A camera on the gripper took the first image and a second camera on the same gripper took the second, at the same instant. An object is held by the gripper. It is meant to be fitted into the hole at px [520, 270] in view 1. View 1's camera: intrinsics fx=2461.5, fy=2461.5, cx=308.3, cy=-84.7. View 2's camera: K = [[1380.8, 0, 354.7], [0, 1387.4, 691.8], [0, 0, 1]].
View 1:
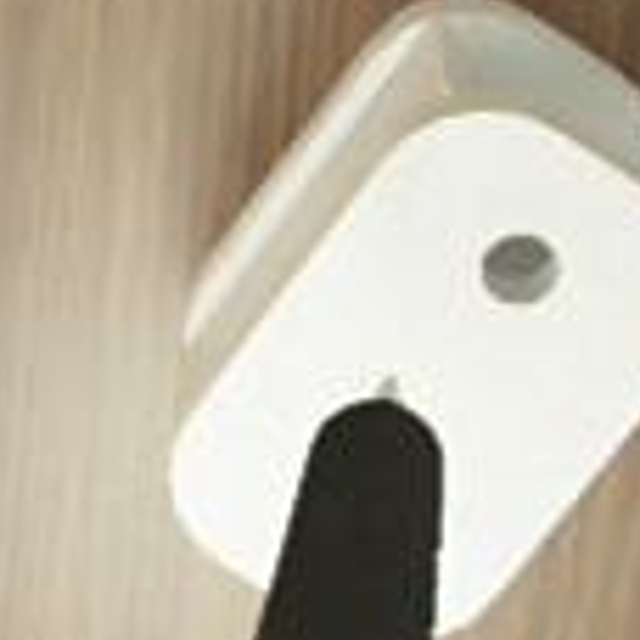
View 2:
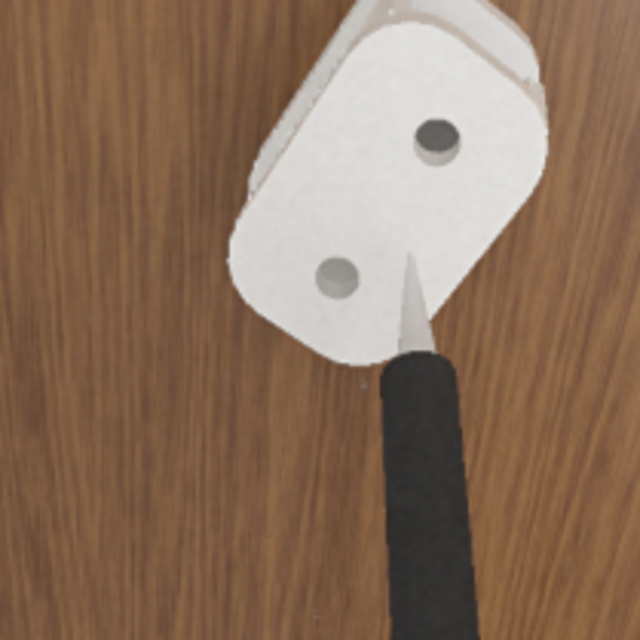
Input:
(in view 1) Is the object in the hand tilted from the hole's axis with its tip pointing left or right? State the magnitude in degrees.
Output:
3 degrees right

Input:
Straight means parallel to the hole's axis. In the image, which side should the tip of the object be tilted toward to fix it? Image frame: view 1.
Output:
Left

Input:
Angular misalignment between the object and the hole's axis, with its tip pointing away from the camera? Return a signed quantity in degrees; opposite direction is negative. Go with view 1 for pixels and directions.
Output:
14

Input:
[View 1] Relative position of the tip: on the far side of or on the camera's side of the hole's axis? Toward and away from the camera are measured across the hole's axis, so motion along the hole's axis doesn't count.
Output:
Far side
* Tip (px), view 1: (391, 380)
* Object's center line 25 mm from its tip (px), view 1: (376, 466)
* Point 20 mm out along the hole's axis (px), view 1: (542, 384)
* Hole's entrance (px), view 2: (337, 278)
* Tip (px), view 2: (410, 256)
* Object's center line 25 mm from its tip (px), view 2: (418, 378)
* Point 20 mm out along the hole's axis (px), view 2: (327, 341)
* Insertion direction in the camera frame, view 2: [0.06, -0.66, 0.75]
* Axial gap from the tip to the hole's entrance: 6.6 mm
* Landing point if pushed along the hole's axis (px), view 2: (411, 237)
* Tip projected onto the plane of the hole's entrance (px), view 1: (388, 342)

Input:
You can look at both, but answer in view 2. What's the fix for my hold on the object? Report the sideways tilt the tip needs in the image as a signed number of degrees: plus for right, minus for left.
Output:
6°

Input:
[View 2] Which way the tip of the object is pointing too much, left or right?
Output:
It points too much to the left.
